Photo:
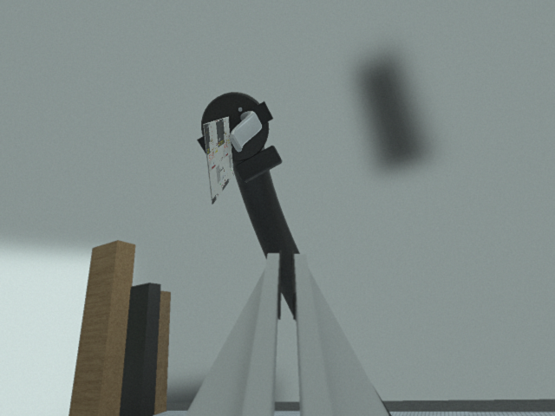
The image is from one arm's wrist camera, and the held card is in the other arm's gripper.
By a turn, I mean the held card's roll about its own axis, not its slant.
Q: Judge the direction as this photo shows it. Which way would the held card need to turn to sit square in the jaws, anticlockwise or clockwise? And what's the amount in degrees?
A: Anticlockwise, 26 deg
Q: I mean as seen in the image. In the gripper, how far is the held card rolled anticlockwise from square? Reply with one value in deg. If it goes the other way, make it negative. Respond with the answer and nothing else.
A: -26
